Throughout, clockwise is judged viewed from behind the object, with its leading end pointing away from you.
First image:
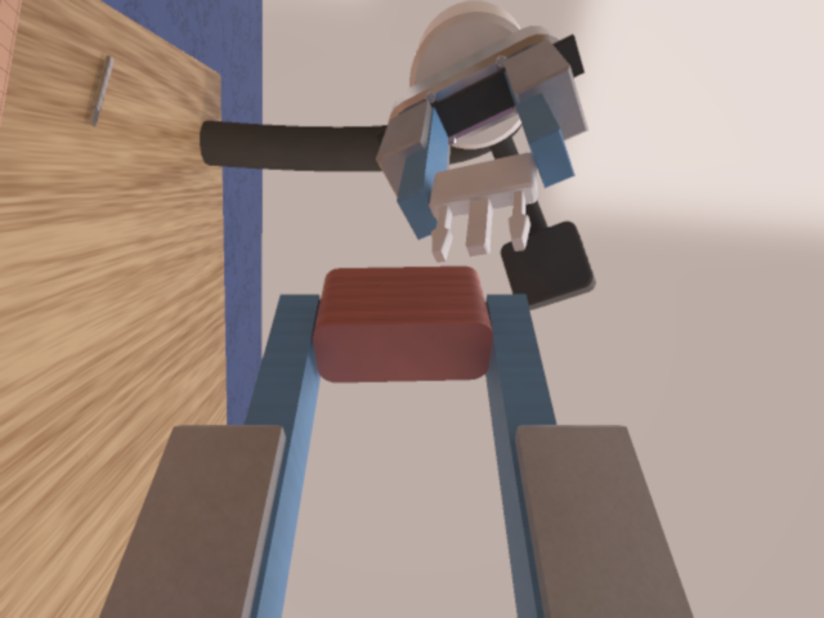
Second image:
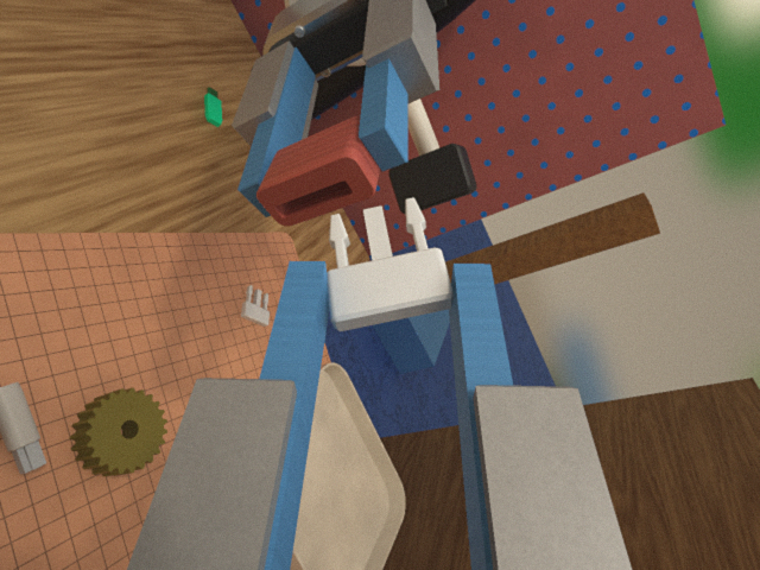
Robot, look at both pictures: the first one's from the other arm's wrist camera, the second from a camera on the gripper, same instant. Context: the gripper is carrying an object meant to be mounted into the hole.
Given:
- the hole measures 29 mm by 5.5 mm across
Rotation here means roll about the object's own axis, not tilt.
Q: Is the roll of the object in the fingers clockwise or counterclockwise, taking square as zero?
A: counterclockwise
